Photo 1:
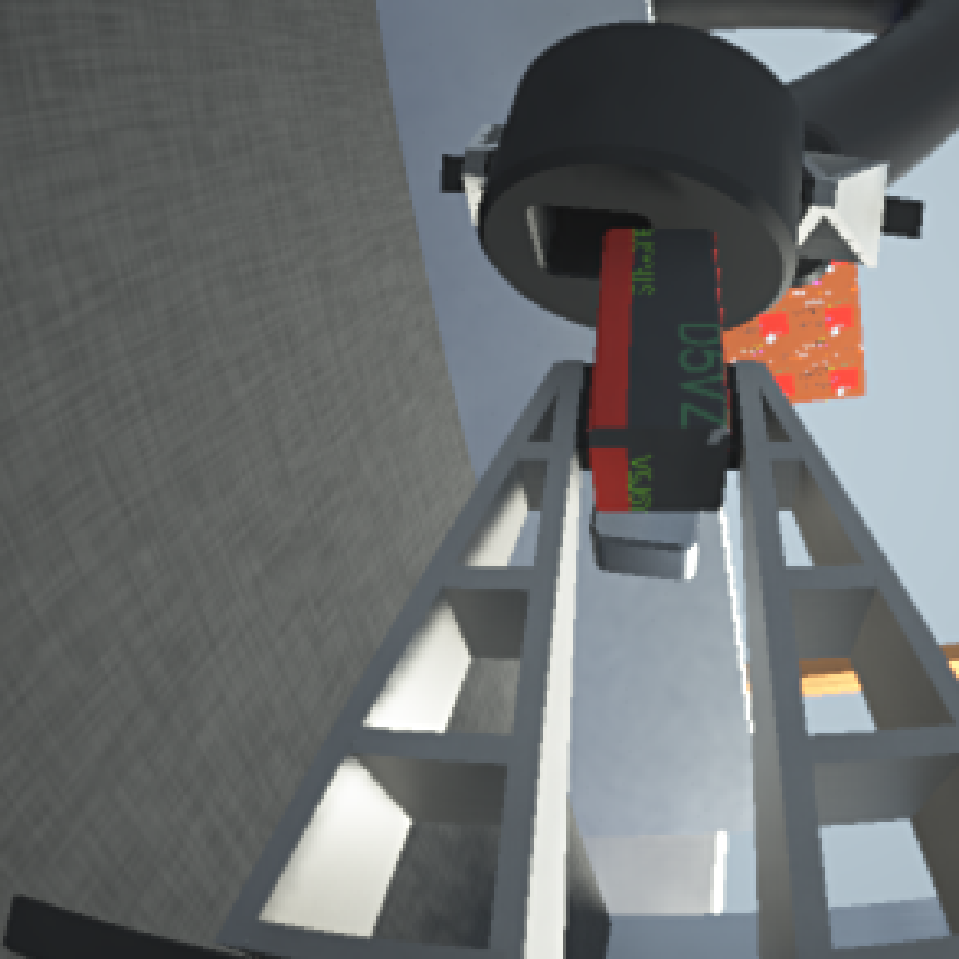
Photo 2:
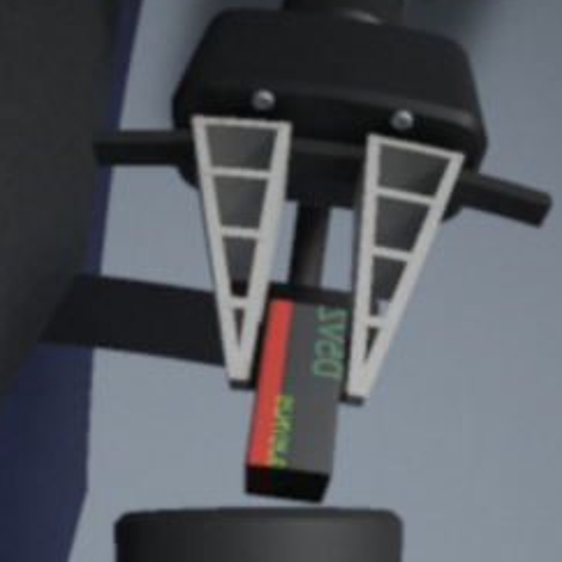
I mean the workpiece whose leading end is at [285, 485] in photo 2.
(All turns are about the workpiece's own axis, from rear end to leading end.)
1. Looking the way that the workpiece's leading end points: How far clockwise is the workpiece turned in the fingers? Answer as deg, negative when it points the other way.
0
